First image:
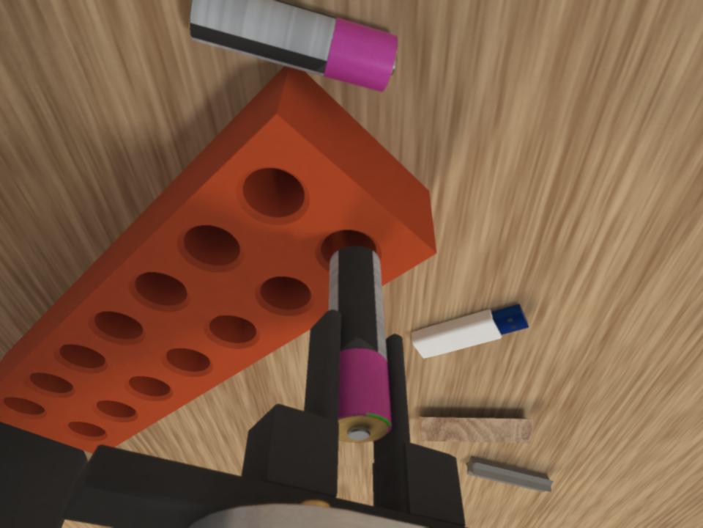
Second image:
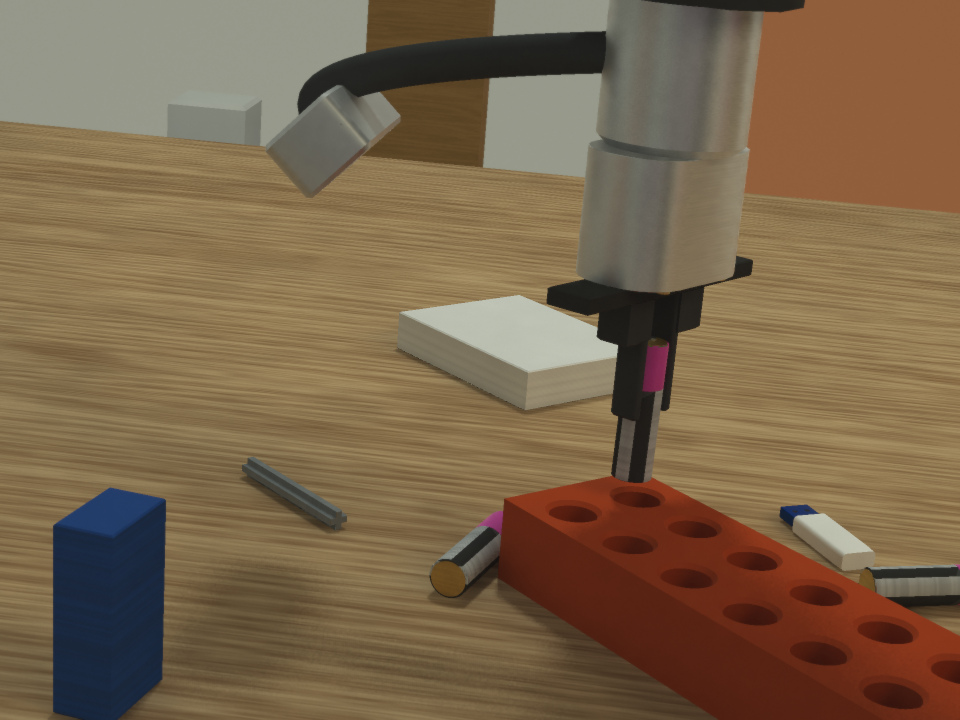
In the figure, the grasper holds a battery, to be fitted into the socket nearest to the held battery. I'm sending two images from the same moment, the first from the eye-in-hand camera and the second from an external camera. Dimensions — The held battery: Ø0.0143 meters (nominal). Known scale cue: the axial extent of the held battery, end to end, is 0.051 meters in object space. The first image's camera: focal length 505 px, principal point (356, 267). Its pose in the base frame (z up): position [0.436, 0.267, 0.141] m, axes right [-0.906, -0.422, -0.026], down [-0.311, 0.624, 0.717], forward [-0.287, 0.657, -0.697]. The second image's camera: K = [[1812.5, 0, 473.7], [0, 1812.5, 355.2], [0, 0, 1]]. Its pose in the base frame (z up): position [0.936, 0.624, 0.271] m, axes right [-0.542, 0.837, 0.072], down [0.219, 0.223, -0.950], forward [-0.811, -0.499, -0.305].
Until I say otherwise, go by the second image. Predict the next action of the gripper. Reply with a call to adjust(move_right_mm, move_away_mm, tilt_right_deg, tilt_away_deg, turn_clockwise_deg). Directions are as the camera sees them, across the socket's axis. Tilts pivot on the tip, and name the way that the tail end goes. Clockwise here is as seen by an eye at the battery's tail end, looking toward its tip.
adjust(3.0, -2.2, -1, -3, 0)
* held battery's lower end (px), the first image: (354, 262)
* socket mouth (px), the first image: (348, 254)
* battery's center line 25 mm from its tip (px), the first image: (356, 335)
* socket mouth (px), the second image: (637, 496)
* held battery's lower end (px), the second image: (631, 476)
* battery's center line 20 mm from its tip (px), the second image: (638, 422)
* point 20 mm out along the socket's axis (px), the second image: (643, 443)
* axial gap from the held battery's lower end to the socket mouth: 6.4 mm
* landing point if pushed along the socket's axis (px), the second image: (629, 493)
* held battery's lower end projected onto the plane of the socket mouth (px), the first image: (355, 247)
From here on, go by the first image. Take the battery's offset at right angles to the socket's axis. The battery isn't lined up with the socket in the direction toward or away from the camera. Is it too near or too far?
Too near
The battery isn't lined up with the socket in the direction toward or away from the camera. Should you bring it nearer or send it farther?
Farther
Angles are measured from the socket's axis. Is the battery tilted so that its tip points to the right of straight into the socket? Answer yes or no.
no
